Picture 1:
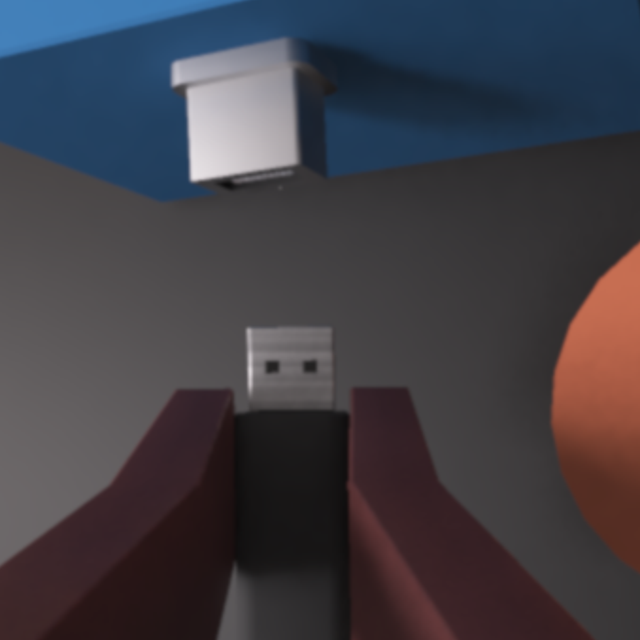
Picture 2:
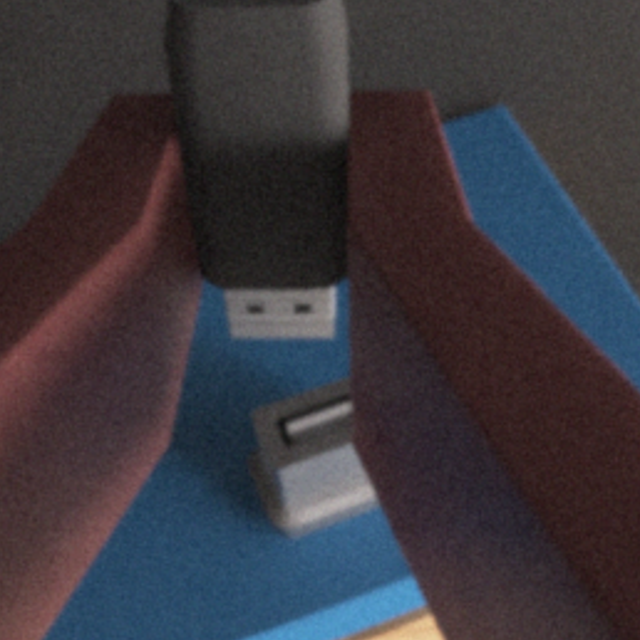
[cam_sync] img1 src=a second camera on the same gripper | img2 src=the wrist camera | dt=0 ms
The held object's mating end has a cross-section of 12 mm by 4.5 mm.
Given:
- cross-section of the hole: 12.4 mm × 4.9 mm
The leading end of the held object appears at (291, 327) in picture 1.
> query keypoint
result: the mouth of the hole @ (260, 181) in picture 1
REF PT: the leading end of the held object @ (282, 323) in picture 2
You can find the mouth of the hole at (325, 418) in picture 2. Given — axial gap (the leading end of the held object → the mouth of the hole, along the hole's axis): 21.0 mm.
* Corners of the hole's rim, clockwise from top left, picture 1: (213, 183), (291, 170), (307, 179), (230, 190)
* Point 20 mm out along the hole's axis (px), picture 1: (266, 321)
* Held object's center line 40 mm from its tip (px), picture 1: (295, 606)
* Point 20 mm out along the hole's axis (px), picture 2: (313, 330)
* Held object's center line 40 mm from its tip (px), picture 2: (258, 67)
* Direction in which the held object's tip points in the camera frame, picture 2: [-0.01, 0.70, 0.71]
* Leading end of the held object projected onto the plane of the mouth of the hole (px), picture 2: (297, 416)
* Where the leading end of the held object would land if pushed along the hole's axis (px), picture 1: (285, 180)
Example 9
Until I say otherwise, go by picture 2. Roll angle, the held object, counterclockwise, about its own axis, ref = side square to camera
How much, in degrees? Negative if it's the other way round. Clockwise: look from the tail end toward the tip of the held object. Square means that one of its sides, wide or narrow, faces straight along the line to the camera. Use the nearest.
-6
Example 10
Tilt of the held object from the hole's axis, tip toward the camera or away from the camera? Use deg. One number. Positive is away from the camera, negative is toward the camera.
0
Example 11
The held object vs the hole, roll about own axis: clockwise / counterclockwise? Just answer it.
Clockwise
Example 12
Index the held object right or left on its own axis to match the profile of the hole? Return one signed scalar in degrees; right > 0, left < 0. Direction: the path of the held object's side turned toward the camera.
22
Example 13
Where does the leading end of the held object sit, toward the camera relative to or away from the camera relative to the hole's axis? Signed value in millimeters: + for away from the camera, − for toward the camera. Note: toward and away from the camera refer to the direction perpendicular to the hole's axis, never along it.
0.9
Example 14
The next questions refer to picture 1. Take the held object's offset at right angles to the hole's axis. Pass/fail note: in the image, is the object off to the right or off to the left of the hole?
Off to the right
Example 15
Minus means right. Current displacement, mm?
-3.6 mm
